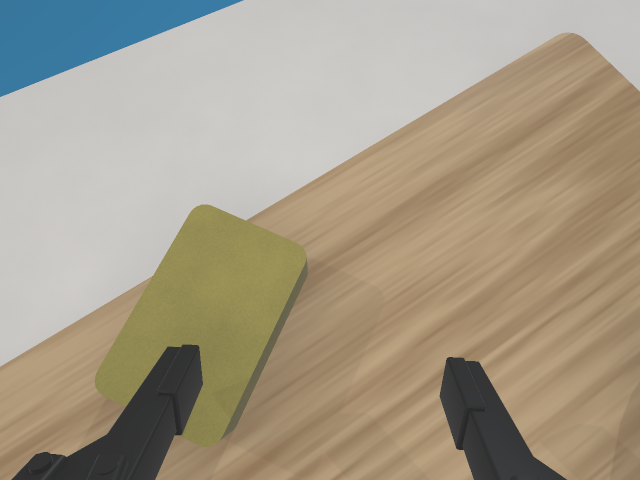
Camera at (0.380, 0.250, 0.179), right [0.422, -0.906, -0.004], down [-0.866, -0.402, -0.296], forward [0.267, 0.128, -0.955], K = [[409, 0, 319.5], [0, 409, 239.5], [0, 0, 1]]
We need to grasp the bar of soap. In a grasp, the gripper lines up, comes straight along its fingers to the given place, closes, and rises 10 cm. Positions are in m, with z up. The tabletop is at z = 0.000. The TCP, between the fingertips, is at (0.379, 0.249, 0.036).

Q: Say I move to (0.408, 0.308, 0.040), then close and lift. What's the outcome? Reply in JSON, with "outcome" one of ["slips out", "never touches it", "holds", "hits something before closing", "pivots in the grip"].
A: {"outcome": "never touches it"}

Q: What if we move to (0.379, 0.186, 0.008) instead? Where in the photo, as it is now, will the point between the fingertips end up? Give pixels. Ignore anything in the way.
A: (474, 445)
